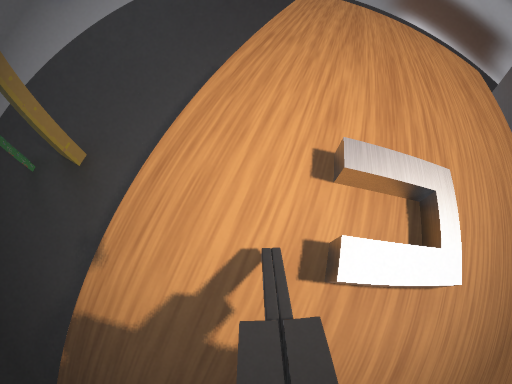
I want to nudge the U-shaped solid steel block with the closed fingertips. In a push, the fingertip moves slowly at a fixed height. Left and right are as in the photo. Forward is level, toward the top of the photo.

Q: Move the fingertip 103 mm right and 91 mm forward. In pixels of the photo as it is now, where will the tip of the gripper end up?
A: (379, 143)

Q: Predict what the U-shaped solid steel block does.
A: It slides, and turns clockwise by about 30° (seen from above).

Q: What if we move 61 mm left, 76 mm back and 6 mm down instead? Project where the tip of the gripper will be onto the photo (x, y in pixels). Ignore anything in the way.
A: (179, 358)
